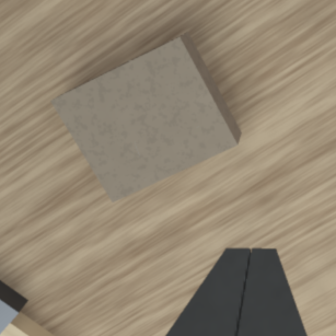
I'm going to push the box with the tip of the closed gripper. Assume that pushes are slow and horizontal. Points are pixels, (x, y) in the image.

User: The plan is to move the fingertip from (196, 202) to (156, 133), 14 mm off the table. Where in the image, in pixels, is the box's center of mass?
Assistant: (150, 117)

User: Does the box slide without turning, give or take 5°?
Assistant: Yes
